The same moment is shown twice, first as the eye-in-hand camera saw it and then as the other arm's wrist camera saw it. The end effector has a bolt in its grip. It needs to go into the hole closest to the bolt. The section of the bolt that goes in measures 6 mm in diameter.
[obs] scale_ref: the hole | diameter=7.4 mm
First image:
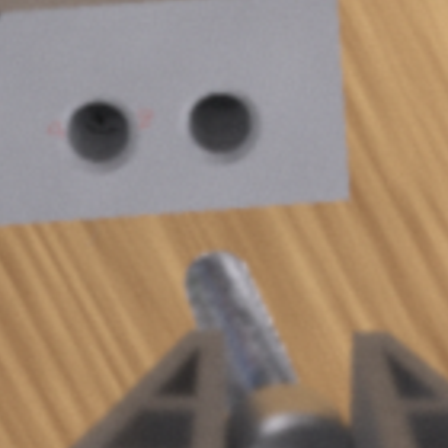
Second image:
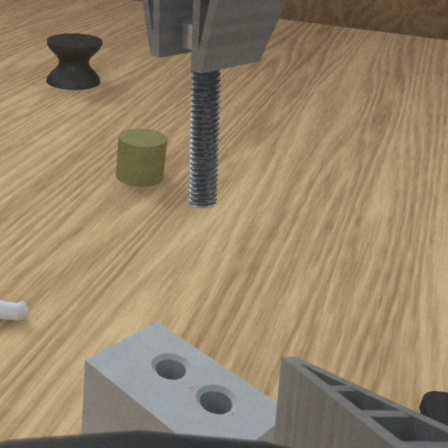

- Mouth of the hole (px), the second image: (171, 366)
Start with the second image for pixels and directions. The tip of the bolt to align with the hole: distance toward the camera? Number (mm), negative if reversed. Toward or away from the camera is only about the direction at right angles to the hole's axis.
2
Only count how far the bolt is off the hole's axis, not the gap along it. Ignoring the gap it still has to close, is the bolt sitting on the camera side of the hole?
No
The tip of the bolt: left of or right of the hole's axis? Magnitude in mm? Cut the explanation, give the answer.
Right, 2 mm
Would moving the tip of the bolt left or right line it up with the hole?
Left
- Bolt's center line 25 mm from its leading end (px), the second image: (205, 84)
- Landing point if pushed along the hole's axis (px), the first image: (220, 150)
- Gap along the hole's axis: 43 mm
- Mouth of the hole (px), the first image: (219, 125)
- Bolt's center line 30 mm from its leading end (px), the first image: (277, 431)
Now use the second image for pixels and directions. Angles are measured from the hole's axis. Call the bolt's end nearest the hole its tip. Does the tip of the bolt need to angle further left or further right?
Further left
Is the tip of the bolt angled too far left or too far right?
Too far right
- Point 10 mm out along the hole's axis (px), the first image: (218, 148)
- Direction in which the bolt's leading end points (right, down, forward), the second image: [0.06, 0.92, 0.39]
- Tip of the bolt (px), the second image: (202, 204)
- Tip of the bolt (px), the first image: (215, 280)
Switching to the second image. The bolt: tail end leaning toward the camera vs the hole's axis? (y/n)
No
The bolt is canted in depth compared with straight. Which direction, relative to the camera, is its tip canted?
Toward the camera
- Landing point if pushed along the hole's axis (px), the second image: (180, 361)
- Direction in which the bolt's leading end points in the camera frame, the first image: [-0.17, -0.23, 0.96]
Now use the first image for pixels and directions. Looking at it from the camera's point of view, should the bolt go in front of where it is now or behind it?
front
